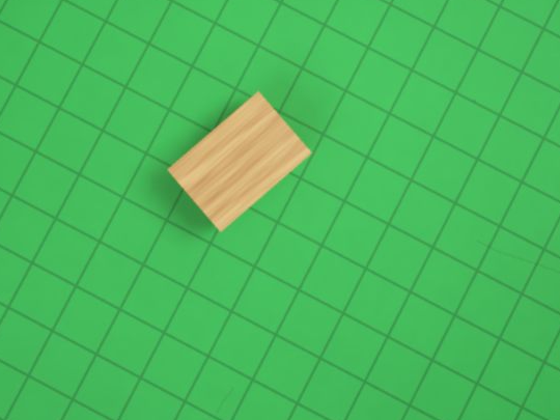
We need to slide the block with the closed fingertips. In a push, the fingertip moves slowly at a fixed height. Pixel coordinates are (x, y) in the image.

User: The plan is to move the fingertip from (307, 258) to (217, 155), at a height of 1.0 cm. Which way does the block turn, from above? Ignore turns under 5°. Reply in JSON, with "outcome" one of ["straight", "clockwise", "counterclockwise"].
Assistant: {"outcome": "clockwise"}
